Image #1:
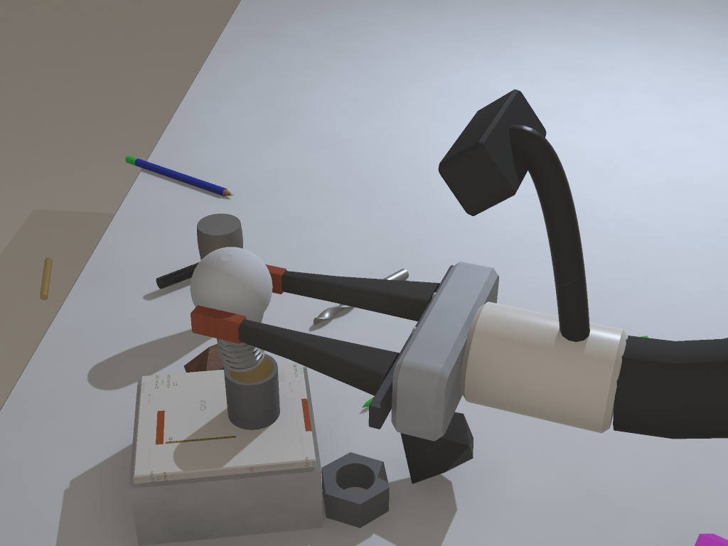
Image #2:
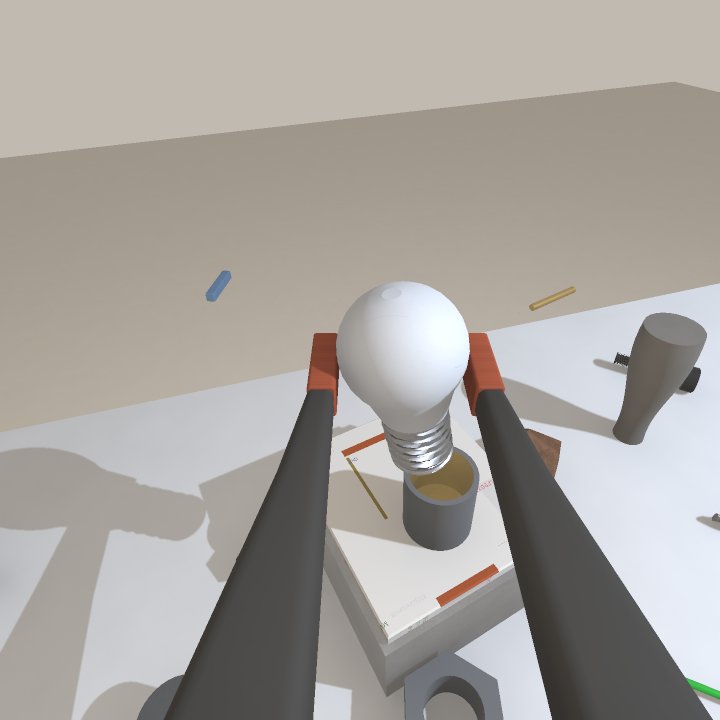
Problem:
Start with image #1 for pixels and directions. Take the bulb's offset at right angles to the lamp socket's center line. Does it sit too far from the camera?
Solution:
No.
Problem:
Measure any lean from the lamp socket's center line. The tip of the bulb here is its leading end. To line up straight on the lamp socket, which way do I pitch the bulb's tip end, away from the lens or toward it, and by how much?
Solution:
Toward the lens, 8°
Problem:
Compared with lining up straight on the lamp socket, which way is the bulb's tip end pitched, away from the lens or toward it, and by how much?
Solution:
Away from the lens, 8°
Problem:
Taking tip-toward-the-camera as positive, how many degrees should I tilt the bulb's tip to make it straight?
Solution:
8 degrees
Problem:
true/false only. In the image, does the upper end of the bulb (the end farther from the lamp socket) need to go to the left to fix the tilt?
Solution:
false
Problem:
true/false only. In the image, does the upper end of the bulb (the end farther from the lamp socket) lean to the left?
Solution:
true
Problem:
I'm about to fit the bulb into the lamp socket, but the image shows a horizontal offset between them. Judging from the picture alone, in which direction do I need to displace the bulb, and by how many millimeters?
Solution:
Right, 4.1 mm.
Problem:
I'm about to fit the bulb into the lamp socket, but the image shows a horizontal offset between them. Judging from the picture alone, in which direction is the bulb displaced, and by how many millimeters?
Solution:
Left, 4.1 mm.
